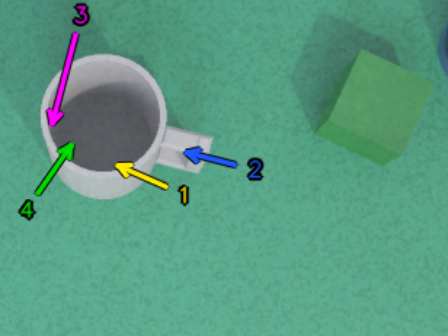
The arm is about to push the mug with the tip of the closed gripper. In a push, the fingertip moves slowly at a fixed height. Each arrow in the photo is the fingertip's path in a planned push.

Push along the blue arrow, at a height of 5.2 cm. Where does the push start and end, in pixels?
From (235, 164) to (186, 152)

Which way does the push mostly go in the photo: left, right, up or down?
left

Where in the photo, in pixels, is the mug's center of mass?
(114, 135)

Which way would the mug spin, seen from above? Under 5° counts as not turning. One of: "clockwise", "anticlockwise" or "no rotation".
no rotation
